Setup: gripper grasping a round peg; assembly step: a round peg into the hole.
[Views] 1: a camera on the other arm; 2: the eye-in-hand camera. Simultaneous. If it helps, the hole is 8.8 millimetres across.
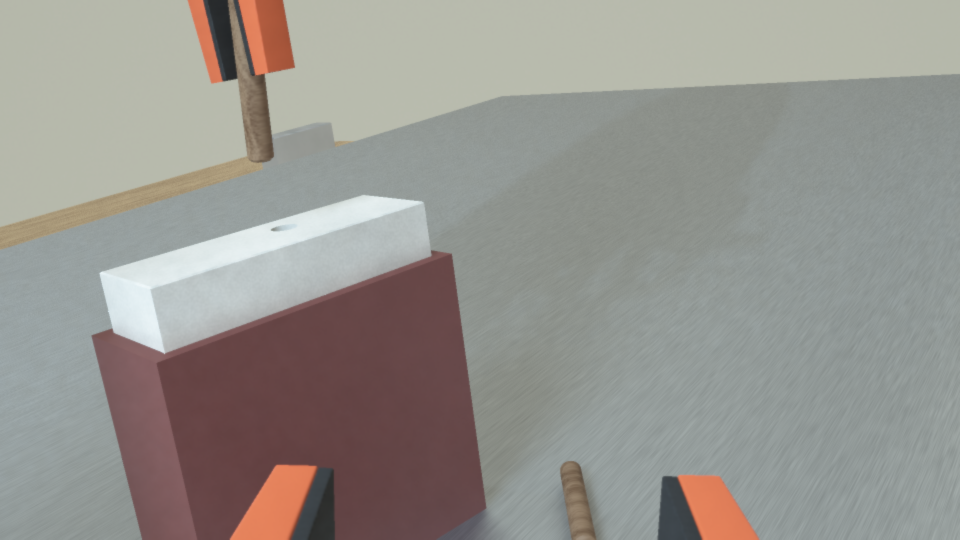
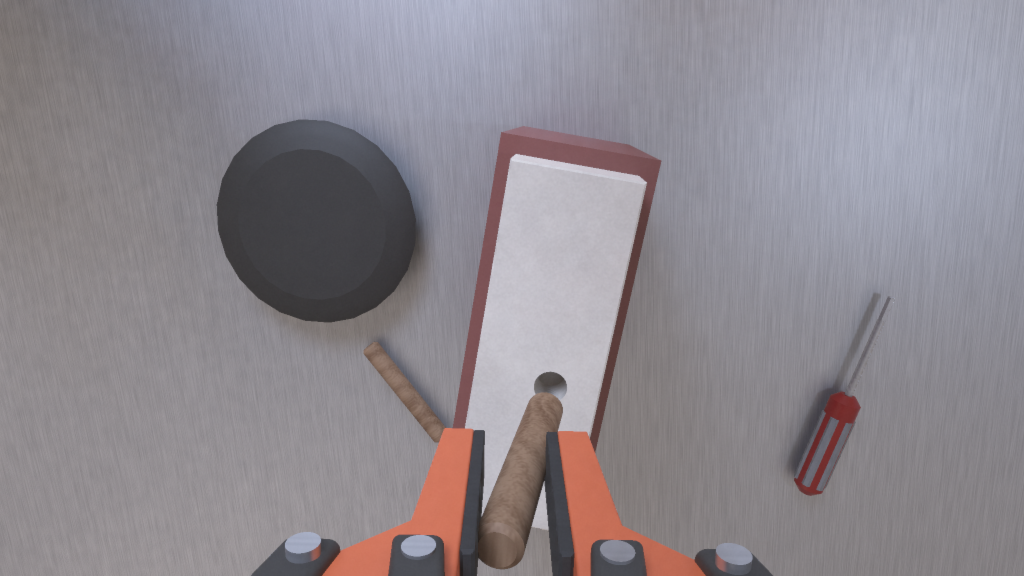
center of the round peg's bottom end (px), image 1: [261, 160]
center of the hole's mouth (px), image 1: [284, 227]
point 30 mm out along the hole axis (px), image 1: [267, 135]
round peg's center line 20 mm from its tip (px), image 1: [253, 96]
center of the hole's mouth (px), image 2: [550, 387]
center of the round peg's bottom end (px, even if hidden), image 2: [545, 407]
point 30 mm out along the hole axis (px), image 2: [547, 440]
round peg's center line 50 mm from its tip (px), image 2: [501, 535]
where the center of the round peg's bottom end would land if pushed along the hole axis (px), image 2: [548, 370]
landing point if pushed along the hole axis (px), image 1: [274, 231]
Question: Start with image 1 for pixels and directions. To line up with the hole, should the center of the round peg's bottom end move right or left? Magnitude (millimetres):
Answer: right, 3 mm
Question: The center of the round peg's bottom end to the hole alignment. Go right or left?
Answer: right
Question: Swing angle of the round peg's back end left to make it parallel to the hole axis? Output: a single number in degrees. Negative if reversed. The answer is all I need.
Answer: 4
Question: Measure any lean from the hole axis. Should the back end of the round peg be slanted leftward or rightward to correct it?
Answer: It should be slanted leftward.
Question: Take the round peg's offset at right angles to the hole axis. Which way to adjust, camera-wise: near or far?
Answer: Far.
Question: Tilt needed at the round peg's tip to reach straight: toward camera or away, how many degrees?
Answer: Toward, 5°
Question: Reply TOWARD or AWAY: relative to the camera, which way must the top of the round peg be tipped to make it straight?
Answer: AWAY
